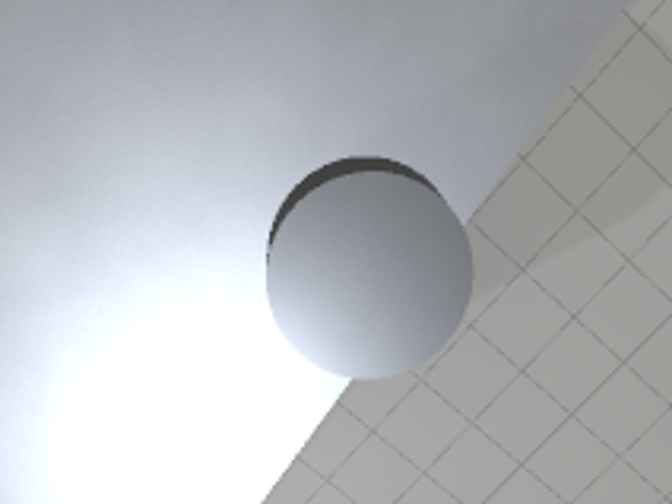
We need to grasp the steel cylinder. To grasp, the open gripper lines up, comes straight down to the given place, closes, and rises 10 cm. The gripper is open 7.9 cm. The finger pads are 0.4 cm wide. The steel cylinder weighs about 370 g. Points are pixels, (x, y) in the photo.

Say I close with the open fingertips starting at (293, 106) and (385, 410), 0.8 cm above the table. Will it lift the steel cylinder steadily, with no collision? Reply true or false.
true
